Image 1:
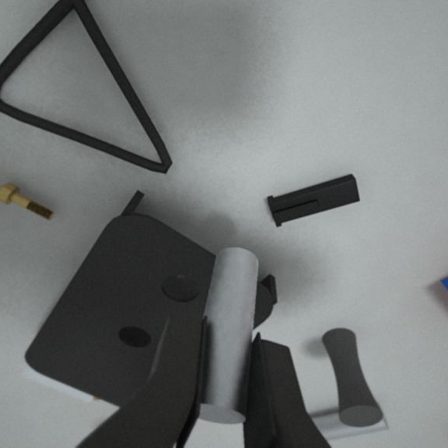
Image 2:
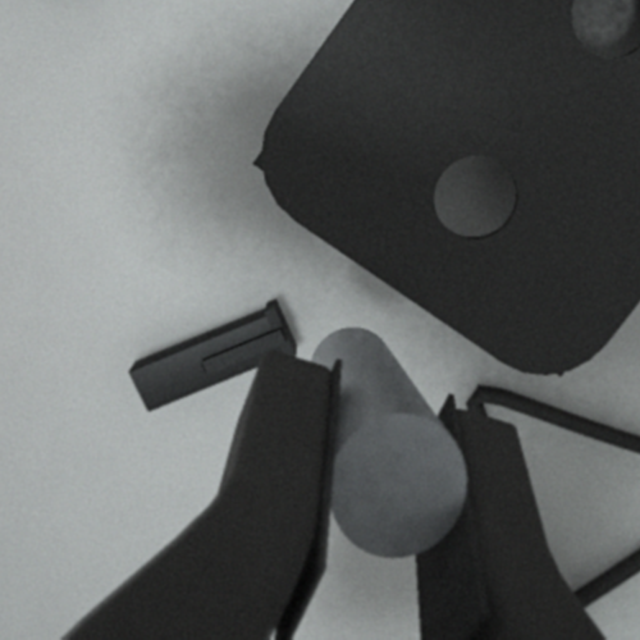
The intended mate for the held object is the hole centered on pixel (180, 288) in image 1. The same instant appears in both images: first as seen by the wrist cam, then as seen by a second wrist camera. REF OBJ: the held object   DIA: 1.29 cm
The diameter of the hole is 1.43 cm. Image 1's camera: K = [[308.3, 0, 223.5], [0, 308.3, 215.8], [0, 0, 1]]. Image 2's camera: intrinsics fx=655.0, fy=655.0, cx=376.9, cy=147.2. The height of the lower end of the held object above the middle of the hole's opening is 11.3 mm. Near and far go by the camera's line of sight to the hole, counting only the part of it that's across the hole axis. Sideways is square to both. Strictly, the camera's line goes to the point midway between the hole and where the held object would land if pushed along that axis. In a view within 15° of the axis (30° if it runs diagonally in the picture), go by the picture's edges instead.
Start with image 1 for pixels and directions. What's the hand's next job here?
Tilt the held object's tail end 2 deg right and 12 deg closer to the camera, pivoting on its tip. Move the held object 17.1 mm left and 27.2 mm farther from the camera. Then slide it straight in.
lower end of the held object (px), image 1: (236, 261)
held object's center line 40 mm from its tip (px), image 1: (214, 413)
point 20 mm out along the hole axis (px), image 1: (168, 333)
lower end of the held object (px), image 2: (351, 369)
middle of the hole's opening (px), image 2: (476, 197)
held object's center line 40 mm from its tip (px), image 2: (398, 484)
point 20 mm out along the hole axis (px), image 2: (508, 228)
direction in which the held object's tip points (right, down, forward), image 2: [-0.15, 0.07, 0.99]
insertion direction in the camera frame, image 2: [-0.07, -0.14, 0.99]
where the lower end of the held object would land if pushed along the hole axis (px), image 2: (349, 338)
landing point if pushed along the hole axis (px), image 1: (238, 239)
